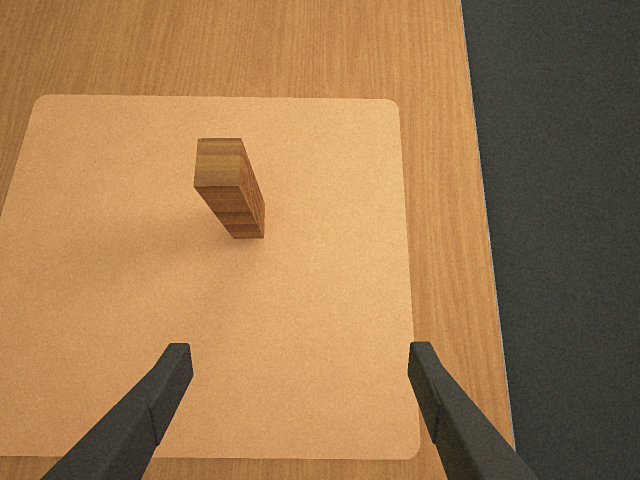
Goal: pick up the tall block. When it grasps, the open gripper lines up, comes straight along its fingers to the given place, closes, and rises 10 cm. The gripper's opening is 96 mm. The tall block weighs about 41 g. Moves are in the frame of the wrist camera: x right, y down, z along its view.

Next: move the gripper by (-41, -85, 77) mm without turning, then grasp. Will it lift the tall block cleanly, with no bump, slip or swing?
Yes

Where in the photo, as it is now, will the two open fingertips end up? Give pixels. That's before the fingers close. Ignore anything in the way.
(172, 191) and (316, 191)
